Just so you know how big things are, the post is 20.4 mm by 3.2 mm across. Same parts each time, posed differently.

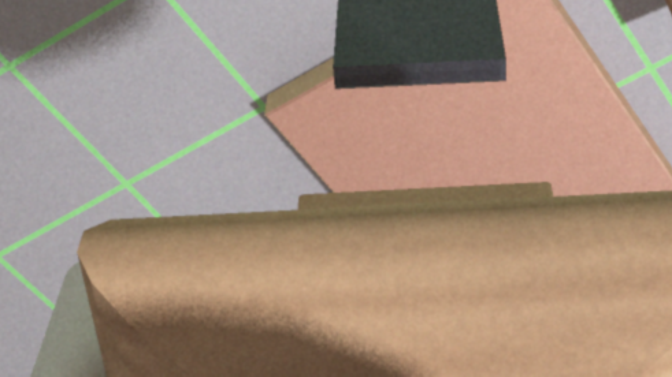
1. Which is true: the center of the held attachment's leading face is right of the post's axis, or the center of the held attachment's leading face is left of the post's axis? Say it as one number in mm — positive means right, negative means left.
0
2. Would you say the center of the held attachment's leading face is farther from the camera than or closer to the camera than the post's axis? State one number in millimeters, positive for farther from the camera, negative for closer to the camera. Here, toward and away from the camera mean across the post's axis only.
0
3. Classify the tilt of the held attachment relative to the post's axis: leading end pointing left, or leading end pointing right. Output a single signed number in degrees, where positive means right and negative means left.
0
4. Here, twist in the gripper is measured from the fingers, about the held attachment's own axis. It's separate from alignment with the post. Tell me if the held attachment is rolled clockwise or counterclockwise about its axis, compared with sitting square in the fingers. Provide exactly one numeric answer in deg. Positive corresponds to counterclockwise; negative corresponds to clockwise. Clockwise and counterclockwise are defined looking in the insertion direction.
0
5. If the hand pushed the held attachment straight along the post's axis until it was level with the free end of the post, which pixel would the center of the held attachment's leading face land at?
[420, 77]
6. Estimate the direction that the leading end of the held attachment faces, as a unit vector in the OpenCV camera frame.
[-0.06, -0.49, 0.87]

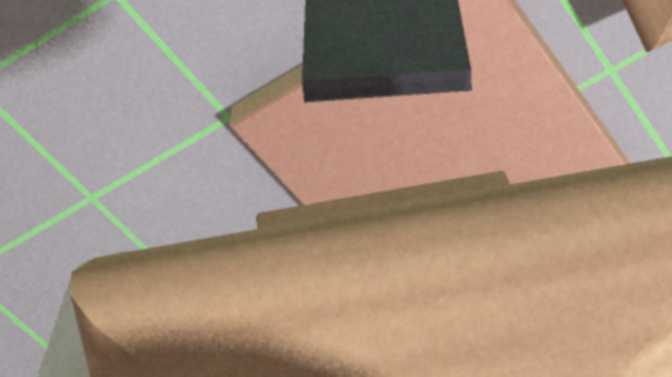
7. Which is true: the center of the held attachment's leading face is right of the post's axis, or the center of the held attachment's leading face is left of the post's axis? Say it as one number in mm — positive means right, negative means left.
-1
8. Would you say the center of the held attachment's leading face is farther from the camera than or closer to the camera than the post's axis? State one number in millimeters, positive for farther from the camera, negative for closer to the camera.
-3
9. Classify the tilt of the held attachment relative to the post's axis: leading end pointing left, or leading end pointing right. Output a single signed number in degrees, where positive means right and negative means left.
-8
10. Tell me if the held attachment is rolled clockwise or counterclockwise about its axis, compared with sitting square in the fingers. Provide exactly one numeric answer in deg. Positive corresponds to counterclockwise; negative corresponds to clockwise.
0
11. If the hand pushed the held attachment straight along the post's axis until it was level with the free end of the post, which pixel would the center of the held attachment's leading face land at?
[376, 70]
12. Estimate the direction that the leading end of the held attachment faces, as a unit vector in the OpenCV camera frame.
[-0.24, -0.46, 0.85]

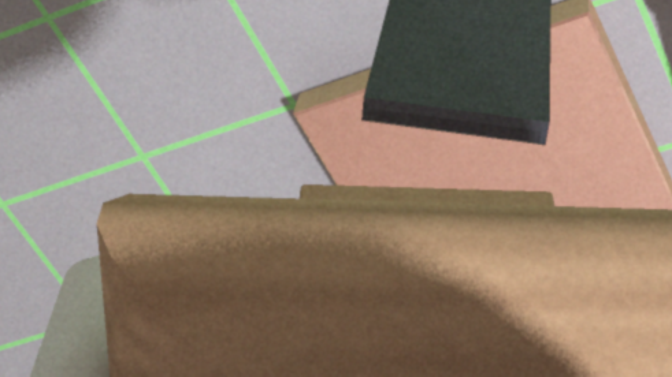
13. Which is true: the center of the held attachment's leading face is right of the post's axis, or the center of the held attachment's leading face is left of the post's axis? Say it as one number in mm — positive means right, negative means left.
-2
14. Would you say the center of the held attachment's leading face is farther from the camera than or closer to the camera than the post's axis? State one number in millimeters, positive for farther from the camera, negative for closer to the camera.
2
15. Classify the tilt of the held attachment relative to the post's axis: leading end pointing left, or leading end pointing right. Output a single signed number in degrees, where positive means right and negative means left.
-7
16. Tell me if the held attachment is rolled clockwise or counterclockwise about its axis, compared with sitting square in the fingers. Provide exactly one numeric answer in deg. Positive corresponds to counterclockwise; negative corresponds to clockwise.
-6
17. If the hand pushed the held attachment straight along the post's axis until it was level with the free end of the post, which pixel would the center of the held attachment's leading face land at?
[437, 135]
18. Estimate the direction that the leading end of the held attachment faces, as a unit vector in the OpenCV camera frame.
[-0.06, -0.49, 0.87]

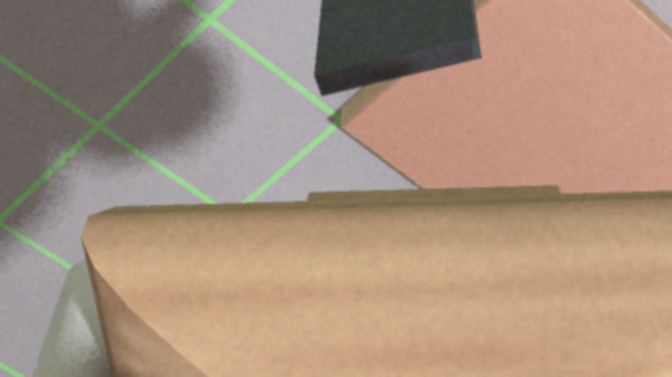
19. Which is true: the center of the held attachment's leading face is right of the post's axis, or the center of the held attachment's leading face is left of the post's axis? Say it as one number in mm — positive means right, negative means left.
4
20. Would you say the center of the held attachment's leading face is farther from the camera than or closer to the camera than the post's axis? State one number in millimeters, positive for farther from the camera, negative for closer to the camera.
-2
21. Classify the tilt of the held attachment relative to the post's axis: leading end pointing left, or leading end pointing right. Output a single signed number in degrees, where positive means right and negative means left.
2
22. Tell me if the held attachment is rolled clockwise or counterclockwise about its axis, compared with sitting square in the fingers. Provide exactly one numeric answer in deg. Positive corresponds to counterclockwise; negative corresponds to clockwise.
0
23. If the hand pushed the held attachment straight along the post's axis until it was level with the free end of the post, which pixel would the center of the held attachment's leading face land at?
[426, 57]
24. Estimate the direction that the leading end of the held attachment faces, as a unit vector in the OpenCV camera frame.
[-0.02, -0.47, 0.88]

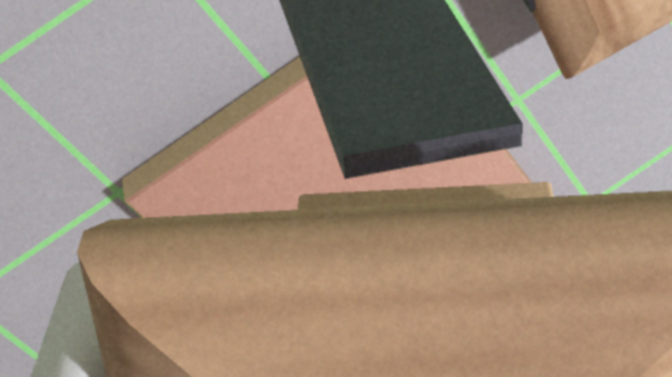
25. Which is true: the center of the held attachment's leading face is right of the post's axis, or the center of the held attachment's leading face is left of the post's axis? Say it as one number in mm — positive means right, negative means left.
-4
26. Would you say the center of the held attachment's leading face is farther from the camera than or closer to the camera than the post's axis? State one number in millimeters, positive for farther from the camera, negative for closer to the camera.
-3
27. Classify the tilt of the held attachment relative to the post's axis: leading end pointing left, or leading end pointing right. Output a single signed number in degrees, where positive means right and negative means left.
14
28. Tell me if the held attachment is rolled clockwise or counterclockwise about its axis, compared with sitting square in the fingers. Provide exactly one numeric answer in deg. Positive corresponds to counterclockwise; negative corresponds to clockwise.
0
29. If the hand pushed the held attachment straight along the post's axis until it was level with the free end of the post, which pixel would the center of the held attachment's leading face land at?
[396, 149]
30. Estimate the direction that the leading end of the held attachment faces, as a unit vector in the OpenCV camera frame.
[-0.06, -0.49, 0.87]

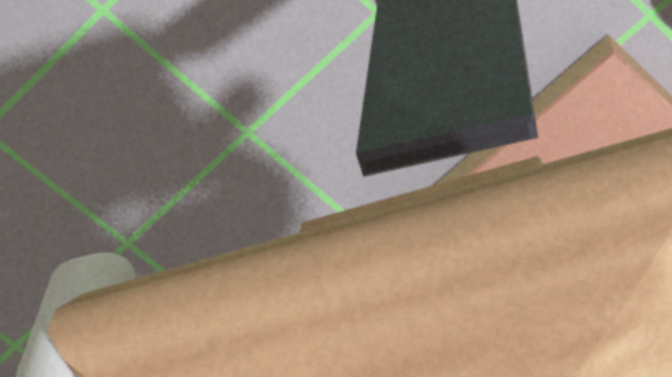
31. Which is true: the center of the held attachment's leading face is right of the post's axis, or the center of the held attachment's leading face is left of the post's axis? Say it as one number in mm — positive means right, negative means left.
-2
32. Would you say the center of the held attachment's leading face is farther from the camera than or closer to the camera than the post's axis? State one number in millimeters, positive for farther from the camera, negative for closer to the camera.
-1
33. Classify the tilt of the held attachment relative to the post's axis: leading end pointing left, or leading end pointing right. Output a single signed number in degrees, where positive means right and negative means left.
-3
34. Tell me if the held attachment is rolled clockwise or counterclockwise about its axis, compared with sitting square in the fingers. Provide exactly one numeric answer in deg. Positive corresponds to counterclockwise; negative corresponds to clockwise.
16
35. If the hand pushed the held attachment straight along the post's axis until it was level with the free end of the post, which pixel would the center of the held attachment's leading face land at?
[431, 140]
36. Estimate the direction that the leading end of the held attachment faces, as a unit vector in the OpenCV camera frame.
[-0.06, -0.49, 0.87]

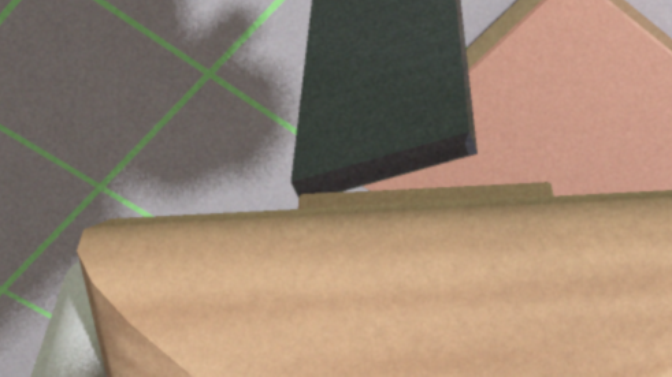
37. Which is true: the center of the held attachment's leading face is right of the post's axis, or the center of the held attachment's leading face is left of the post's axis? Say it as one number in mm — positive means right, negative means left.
4
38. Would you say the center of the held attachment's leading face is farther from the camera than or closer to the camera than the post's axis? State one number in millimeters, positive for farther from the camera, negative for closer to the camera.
-3
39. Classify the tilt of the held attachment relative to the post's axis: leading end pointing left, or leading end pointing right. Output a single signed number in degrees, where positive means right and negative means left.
0
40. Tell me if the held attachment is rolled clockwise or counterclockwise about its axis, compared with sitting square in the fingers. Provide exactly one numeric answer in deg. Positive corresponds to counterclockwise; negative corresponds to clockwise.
0
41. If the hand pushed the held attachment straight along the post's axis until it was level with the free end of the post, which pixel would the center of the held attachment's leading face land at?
[424, 149]
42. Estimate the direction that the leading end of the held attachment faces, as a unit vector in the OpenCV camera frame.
[-0.06, -0.48, 0.87]

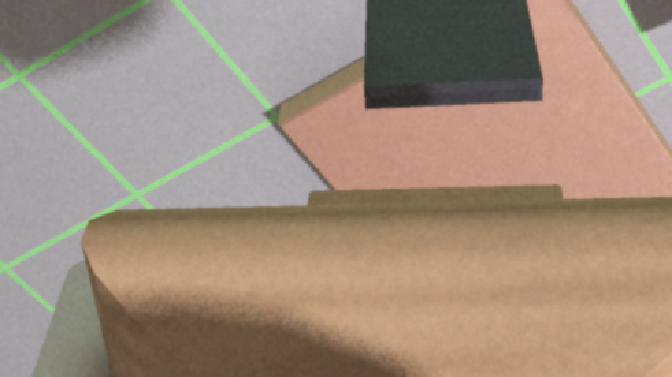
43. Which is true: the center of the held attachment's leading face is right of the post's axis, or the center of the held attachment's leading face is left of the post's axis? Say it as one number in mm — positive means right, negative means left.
-3
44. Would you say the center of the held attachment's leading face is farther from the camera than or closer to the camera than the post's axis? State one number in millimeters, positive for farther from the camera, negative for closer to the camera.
0
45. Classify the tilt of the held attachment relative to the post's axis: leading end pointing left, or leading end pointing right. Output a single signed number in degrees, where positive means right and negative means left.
2
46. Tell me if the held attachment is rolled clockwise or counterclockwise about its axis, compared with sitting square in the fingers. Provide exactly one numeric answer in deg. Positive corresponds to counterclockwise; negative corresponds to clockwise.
0
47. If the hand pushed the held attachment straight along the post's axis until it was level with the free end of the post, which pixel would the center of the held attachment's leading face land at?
[430, 102]
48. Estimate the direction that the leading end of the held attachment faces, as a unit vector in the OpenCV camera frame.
[-0.01, -0.49, 0.87]
